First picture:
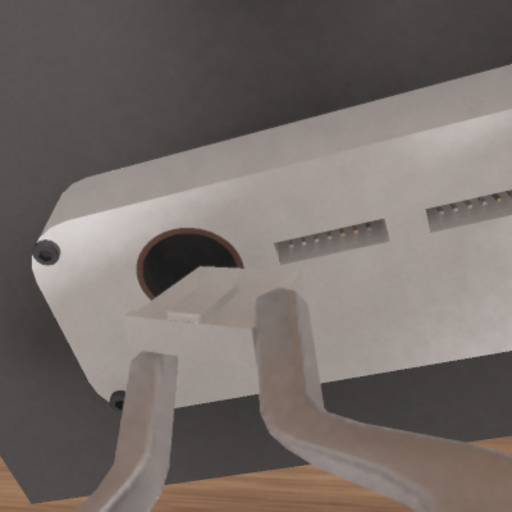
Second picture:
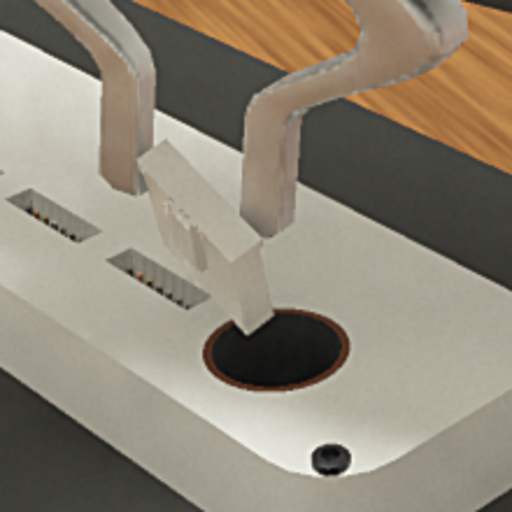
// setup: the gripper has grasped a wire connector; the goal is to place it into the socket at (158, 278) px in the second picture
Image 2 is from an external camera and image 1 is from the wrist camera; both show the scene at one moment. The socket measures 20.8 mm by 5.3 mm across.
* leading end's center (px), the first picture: (250, 281)
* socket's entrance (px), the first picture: (331, 242)
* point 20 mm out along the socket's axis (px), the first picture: (352, 317)
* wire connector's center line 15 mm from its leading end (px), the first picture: (213, 314)
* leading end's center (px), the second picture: (218, 280)
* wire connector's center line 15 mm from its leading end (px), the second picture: (205, 230)
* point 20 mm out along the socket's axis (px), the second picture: (146, 166)
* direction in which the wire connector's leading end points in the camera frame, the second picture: [0.08, 0.54, 0.84]
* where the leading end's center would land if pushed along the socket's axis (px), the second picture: (221, 317)
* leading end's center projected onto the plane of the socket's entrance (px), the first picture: (249, 259)
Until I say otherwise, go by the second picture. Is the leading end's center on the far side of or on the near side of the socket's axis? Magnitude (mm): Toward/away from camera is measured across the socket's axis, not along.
13.0 mm to the near side
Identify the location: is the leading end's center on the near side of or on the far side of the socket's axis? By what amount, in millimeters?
13.0 mm to the near side
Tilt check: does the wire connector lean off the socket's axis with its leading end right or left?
right
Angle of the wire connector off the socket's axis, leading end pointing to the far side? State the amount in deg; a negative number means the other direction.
29
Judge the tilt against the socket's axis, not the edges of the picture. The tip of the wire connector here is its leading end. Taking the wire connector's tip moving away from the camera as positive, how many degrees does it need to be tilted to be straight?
-29°
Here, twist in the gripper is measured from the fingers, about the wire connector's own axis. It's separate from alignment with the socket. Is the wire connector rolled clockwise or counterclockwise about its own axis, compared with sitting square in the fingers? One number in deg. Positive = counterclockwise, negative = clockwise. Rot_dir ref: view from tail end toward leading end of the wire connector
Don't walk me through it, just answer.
-24
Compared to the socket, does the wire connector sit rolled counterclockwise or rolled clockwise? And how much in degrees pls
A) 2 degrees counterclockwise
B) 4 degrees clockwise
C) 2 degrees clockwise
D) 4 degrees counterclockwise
B
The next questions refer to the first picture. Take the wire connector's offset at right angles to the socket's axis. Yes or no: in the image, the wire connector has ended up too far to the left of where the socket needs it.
Yes
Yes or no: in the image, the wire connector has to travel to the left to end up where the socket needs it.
No
